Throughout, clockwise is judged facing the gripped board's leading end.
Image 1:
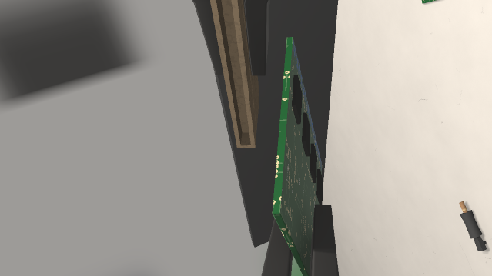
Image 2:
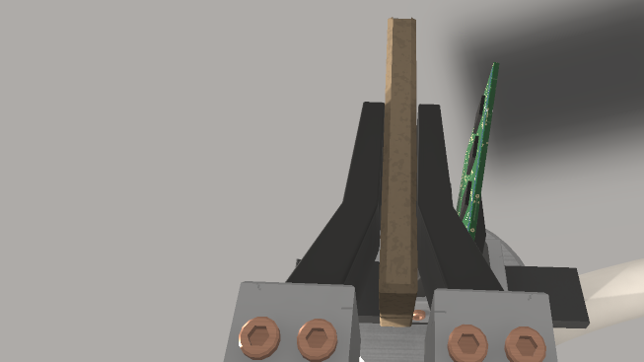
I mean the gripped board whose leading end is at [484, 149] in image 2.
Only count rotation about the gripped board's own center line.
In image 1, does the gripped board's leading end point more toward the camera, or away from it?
Away
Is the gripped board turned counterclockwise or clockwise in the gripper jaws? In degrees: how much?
Clockwise, 11 deg
